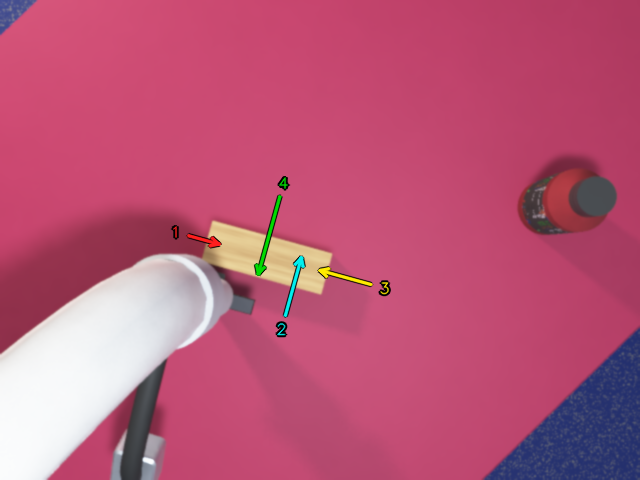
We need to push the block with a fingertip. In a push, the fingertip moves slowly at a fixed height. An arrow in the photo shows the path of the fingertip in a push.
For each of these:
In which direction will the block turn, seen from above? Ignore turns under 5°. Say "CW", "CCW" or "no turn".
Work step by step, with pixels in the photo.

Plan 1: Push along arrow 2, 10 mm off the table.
Center of mass: (267, 257)
Path: (285, 315) to (301, 257)
Looking along the push, its line passes 27 mm right of the center of mass.
Pushing on the right turns it counterclockwise.
Answer: CCW
